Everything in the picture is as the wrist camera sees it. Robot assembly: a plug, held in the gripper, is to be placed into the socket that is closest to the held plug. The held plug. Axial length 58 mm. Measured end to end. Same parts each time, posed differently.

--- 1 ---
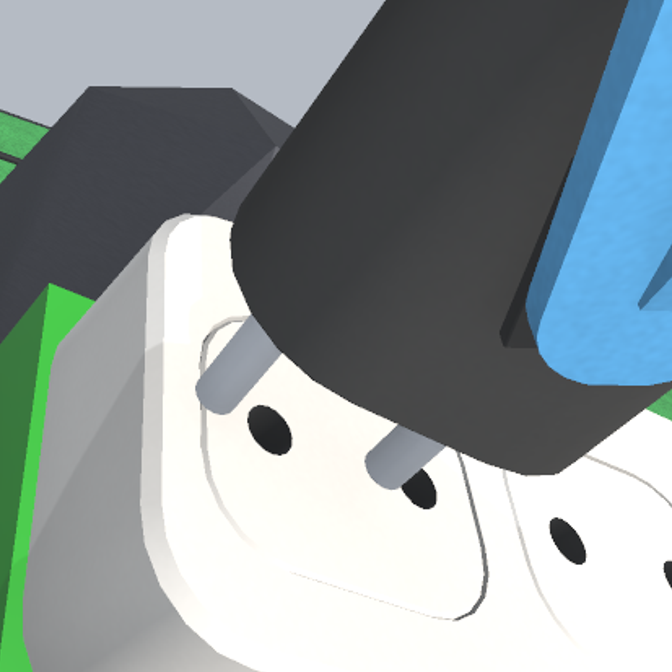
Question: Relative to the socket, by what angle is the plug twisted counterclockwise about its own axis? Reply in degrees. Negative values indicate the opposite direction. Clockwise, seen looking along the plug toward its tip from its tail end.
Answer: -9
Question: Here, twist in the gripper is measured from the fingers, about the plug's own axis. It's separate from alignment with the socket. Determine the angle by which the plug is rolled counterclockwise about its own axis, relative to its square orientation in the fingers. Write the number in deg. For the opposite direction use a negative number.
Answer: -9
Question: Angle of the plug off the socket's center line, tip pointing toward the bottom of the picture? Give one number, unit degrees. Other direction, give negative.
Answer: 6

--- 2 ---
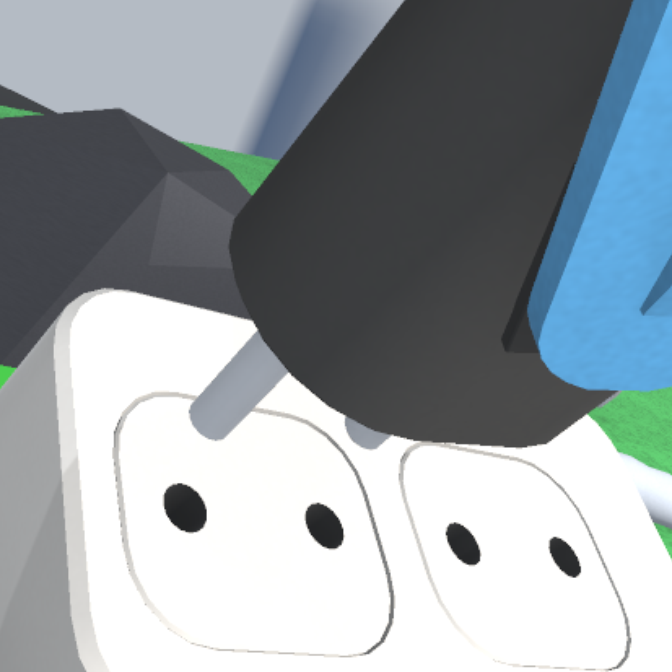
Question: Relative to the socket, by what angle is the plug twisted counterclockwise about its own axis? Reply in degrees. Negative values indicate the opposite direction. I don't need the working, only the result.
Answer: 5
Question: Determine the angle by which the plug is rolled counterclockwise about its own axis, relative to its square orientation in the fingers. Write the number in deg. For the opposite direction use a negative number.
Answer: 15
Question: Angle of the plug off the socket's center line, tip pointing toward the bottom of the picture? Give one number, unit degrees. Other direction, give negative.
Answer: 4

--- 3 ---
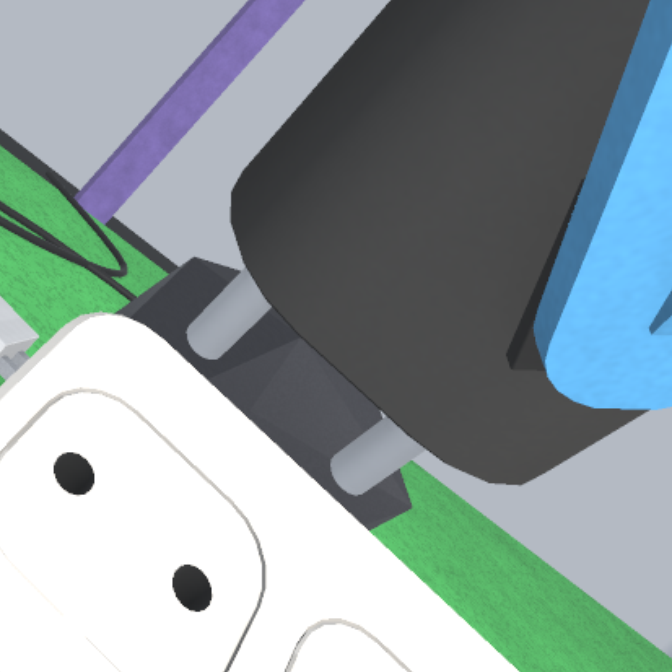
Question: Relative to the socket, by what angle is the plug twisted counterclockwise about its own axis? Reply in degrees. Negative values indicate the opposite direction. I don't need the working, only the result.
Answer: 0
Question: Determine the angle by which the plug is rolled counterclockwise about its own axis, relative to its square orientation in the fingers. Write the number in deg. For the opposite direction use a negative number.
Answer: -31
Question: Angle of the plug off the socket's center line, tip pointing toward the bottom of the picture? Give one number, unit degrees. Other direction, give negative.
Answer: 0

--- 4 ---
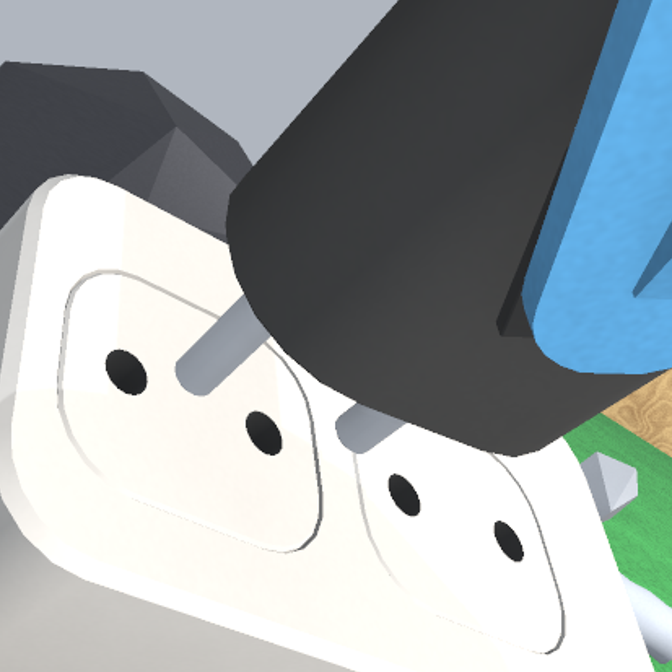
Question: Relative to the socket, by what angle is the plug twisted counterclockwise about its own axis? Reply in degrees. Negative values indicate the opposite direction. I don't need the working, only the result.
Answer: 0
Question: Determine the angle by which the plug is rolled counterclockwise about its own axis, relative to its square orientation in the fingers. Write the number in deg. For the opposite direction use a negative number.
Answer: 0
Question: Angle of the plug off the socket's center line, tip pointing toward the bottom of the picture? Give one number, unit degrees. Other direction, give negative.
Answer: 4

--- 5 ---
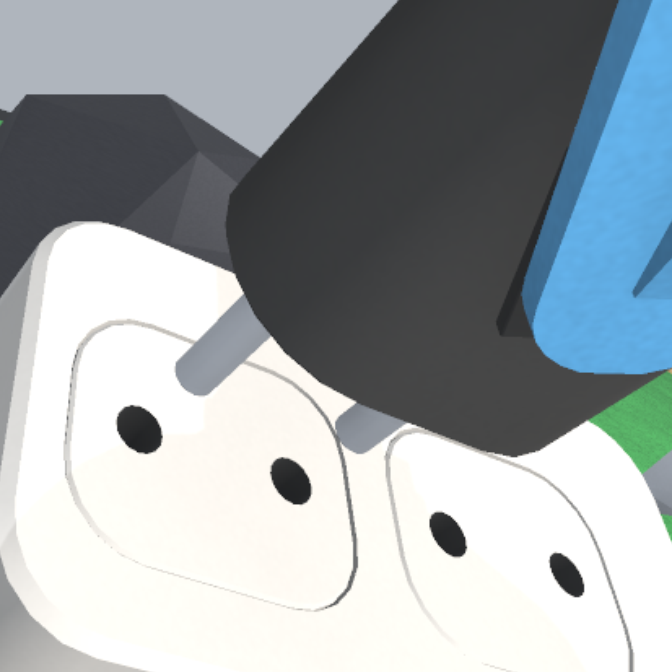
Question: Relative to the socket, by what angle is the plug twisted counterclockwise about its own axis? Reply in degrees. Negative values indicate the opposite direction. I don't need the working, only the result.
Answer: 0
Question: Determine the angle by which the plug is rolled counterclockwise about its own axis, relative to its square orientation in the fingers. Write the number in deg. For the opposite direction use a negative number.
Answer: 0
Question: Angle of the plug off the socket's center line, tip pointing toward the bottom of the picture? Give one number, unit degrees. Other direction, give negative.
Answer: 0

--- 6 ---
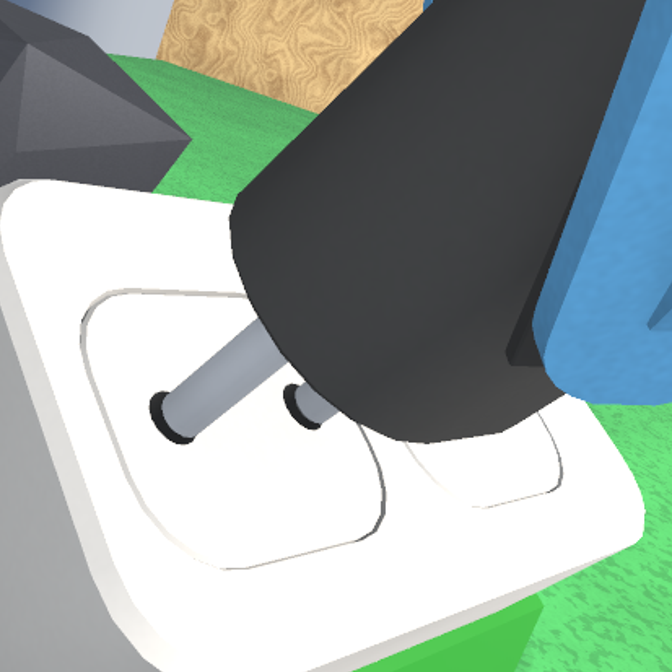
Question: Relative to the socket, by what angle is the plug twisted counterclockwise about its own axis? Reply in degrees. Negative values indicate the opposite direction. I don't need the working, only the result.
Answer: 0
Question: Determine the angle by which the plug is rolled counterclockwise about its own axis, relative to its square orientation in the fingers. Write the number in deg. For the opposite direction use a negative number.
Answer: 26
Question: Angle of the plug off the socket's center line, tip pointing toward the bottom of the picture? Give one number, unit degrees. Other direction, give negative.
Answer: 0

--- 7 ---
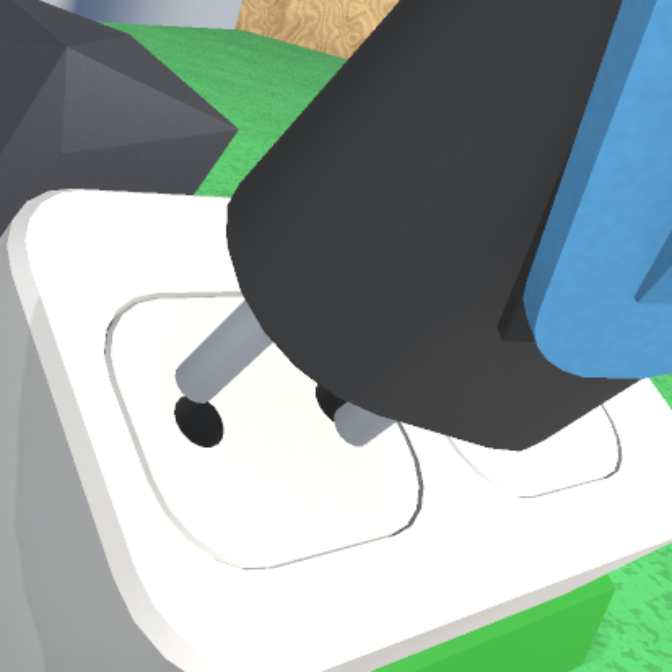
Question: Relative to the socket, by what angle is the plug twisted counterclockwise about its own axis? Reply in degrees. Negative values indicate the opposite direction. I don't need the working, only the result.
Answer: -21
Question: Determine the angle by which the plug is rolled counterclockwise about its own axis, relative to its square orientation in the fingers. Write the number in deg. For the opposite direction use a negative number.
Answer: 5
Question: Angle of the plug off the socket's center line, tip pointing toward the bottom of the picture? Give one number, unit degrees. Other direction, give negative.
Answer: 0

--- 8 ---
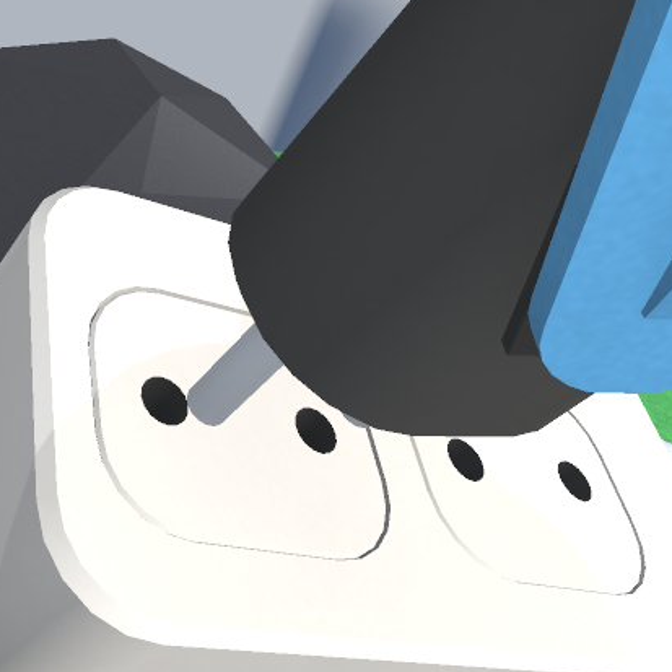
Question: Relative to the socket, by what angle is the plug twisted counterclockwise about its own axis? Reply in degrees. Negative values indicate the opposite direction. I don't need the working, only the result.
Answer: 9
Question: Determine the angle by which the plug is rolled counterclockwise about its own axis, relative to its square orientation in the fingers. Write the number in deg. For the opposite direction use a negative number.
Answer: 17
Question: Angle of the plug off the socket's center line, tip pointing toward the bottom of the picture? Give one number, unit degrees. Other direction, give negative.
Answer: 1
